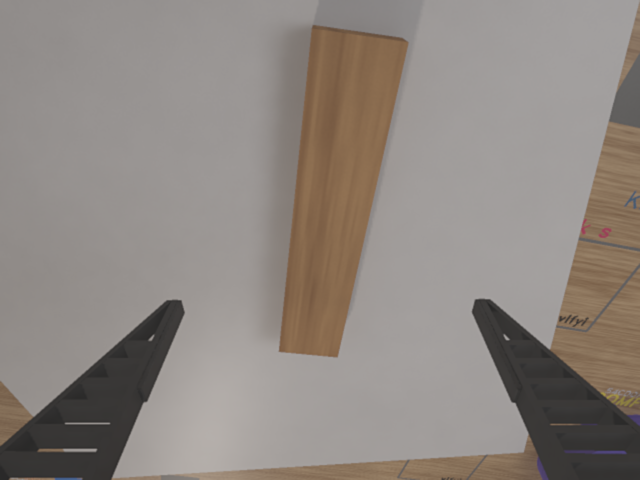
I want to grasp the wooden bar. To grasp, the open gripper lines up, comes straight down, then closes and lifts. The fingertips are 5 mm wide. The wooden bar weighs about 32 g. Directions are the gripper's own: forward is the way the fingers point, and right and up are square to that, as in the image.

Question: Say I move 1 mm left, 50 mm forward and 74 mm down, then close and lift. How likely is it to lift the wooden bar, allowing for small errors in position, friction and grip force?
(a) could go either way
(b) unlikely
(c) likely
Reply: a
